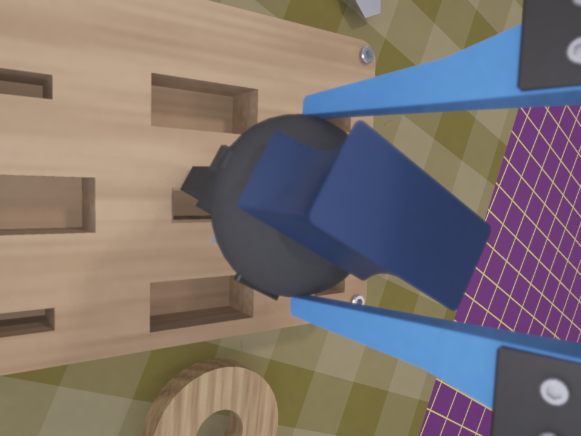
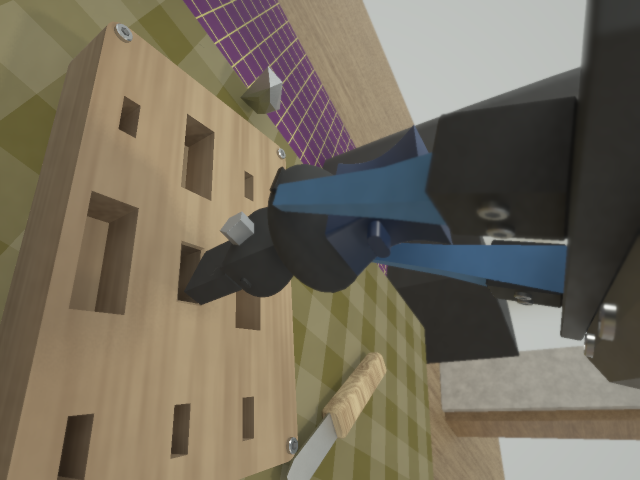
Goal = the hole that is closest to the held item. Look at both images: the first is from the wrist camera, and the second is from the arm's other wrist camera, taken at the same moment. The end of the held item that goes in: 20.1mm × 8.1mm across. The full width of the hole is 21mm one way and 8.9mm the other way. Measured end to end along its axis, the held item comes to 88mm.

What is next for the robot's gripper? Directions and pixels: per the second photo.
Tilt the held item's back end 5 degrees toward the bottom of the picture, pivoting on its leading end. Roll it 28 degrees anticlockwise, as seen from its back end. Shift the held item 2.8 mm toward the top of the picture and 2.8 mm toward the viewer. Then push it straight in.
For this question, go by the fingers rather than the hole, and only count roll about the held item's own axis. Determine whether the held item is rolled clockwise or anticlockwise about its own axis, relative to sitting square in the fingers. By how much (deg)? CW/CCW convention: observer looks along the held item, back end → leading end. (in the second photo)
25 degrees clockwise
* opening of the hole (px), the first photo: [206, 205]
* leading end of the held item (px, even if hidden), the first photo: [212, 193]
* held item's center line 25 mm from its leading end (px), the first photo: [245, 198]
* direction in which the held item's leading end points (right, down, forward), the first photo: [-0.49, -0.10, 0.87]
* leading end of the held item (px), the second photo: [202, 277]
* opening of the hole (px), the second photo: [191, 273]
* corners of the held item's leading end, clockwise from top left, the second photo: [204, 253], [218, 265], [199, 304], [183, 291]
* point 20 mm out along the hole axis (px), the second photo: [230, 261]
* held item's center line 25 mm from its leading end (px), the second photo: [250, 256]
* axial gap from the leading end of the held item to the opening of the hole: 1.6 mm
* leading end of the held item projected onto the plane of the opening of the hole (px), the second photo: [199, 278]
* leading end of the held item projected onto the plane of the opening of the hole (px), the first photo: [210, 193]
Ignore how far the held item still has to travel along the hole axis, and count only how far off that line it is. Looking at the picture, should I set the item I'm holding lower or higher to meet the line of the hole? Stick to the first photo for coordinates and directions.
lower
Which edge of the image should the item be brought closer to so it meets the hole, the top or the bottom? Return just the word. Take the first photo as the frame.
bottom
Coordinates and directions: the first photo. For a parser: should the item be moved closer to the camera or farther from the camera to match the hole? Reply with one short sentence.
It should be moved closer to the camera.
